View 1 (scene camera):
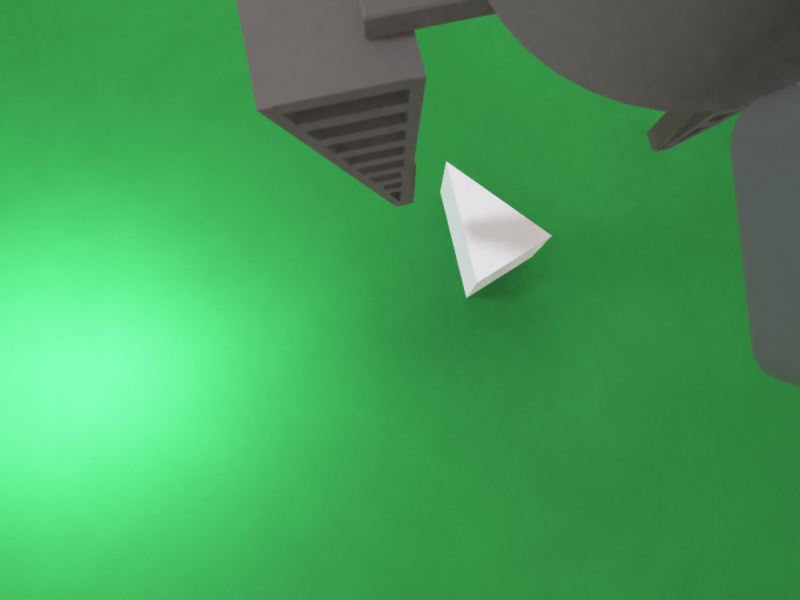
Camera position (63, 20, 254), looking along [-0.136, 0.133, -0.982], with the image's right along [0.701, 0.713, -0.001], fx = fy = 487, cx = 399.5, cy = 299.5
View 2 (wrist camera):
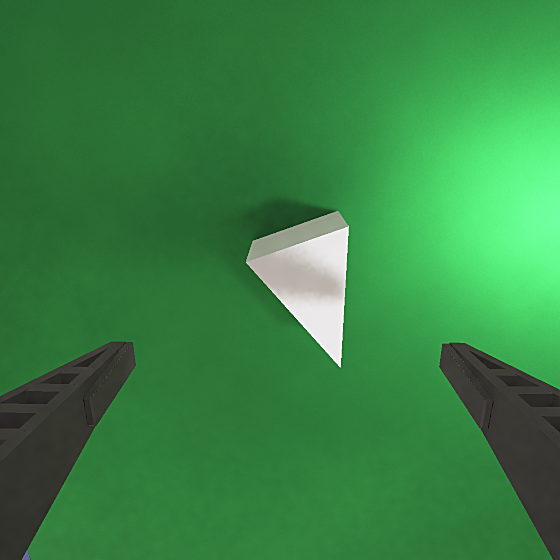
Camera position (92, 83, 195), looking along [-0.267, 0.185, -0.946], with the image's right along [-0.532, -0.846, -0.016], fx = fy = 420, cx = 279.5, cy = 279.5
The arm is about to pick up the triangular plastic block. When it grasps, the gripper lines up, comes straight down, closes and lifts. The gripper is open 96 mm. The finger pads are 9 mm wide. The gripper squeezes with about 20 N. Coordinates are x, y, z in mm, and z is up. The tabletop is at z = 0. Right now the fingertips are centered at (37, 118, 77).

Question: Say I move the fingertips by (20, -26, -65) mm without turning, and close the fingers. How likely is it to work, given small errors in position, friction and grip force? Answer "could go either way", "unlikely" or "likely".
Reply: could go either way

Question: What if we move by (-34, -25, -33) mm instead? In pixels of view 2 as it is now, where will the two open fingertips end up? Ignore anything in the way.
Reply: (266, 348) and (507, 349)

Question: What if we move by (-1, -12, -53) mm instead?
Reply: (200, 282) and (424, 282)
